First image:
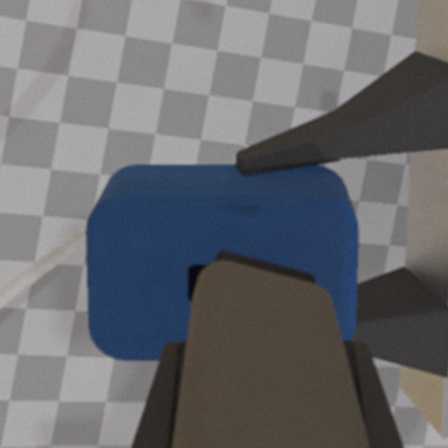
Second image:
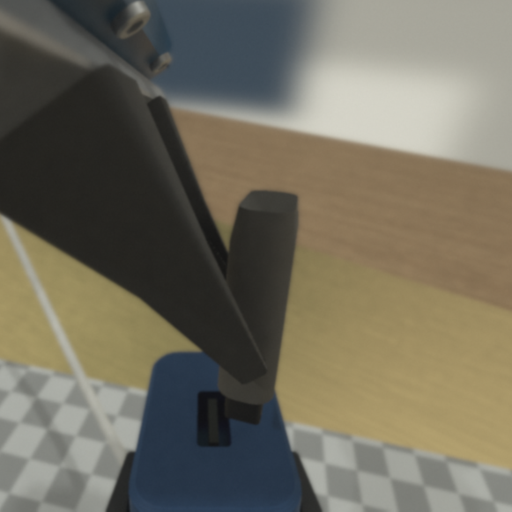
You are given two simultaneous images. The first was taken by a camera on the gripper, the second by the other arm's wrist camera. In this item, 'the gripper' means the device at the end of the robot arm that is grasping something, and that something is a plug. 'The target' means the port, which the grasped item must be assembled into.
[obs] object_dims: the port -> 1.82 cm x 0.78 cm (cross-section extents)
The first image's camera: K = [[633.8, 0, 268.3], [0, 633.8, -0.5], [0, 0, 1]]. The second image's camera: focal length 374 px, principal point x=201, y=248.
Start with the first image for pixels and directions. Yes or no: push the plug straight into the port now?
No. Swing the plug's back end 2.9° further from the camera, pivoting on its tip. Roll it 15.9° anticlockwise, as seen from its back end. Shift the plug 5 mm to the left and 8 mm further from the camera. Then push it straight in.

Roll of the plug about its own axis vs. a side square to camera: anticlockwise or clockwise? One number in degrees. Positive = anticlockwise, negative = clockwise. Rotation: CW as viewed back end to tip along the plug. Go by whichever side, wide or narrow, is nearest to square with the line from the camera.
-19.8

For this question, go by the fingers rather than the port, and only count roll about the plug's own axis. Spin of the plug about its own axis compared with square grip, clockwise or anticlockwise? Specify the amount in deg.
clockwise, 15.9°
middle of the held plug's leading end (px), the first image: x=261, y=280
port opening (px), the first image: x=234, y=283
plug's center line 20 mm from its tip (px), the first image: x=266, y=355
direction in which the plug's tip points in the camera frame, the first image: [-0.04, -0.09, 0.99]
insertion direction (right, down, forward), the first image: [-0.02, -0.14, 0.99]
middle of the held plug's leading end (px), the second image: x=248, y=393
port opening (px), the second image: x=213, y=416
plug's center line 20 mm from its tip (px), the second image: x=257, y=314
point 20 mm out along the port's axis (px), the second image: x=214, y=346
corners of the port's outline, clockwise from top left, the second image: x=197, y=391, x=226, y=391, x=232, y=447, x=196, y=447
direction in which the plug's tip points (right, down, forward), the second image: [-0.05, 0.94, 0.34]
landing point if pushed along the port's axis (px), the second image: x=246, y=432
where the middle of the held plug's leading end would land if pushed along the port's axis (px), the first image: x=261, y=247
